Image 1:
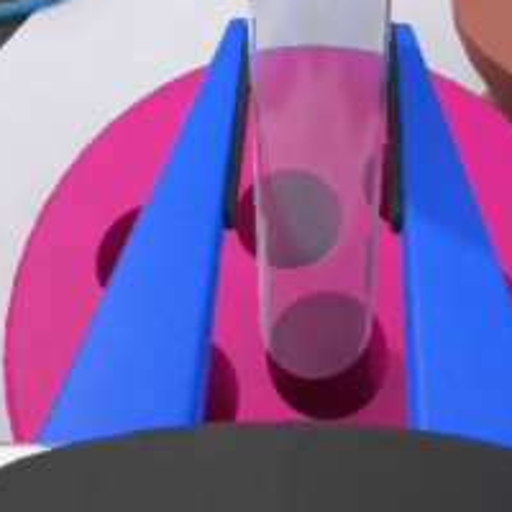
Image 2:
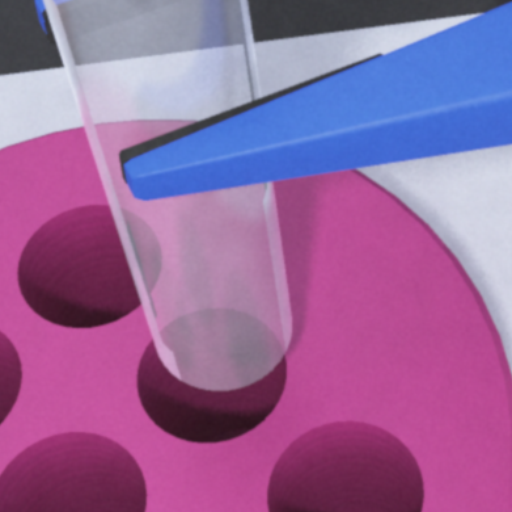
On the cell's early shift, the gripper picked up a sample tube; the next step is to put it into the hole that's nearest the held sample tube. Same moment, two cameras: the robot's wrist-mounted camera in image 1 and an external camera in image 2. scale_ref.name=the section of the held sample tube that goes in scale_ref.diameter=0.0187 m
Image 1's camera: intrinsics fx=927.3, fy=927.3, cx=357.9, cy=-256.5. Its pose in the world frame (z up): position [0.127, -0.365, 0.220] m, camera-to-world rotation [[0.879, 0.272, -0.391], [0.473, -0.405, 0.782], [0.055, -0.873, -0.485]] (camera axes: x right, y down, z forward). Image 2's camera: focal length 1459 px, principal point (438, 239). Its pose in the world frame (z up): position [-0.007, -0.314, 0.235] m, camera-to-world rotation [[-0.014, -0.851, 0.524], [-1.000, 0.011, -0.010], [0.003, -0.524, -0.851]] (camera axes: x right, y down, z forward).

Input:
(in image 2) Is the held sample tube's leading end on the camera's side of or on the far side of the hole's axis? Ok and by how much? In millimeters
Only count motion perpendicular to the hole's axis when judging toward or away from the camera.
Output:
1.8 mm to the camera's side
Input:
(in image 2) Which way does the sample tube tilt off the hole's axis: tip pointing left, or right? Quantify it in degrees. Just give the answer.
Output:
1° left
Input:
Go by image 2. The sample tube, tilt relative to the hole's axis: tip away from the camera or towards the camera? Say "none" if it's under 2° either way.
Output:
none
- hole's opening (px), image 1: (327, 352)
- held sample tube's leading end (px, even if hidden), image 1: (316, 321)
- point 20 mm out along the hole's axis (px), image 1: (332, 286)
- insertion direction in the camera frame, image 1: [-0.05, 0.87, 0.49]
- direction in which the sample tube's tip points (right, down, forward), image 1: [-0.03, 0.87, 0.49]
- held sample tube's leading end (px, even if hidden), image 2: (224, 331)
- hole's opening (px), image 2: (212, 373)
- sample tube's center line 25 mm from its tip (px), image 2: (202, 237)
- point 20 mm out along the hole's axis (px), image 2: (192, 306)
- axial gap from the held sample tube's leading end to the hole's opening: 14.6 mm
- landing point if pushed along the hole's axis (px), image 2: (236, 378)
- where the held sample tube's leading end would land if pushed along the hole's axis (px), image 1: (313, 368)
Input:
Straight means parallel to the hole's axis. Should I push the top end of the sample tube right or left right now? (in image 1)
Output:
Right
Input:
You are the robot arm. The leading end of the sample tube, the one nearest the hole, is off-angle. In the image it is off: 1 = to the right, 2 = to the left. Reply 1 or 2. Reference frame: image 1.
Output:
1
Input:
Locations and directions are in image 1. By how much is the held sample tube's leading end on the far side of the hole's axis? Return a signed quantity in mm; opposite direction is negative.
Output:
-2.8
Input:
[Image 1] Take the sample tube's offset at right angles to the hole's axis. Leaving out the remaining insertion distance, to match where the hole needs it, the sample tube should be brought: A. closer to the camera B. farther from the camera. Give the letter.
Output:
B
